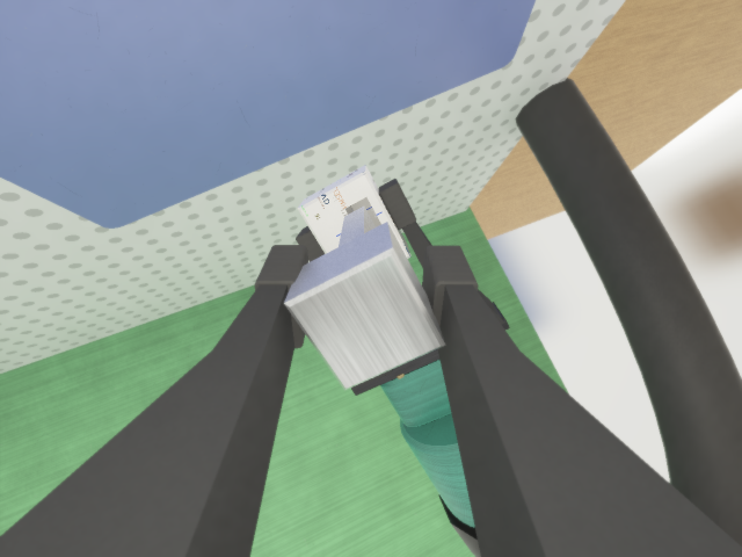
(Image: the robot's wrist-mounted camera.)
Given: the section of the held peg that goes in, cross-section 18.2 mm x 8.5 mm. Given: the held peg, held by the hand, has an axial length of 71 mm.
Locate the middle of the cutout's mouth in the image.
x=366, y=222
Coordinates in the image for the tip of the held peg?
x=365, y=232
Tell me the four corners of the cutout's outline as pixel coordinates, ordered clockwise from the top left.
x=344, y=208, x=366, y=196, x=388, y=236, x=367, y=247
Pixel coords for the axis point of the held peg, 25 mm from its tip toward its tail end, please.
x=366, y=254
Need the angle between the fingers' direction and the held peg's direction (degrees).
8
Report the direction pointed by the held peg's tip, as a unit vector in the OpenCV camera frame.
[0.00, -0.38, 0.93]
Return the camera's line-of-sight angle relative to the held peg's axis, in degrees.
16
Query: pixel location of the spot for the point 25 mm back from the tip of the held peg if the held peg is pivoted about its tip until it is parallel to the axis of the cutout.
x=365, y=254
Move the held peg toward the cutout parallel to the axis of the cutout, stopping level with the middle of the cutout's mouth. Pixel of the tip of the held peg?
x=366, y=213
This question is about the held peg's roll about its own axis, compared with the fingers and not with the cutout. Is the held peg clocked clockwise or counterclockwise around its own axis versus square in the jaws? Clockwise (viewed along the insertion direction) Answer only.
counterclockwise
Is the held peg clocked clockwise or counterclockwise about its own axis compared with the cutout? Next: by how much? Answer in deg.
0 deg
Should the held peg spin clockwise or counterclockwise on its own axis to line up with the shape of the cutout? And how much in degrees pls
0 deg
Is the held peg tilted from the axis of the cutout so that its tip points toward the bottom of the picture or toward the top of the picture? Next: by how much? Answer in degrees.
0 deg
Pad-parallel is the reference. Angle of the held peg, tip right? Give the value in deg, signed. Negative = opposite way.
0
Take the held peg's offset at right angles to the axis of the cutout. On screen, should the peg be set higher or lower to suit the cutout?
lower
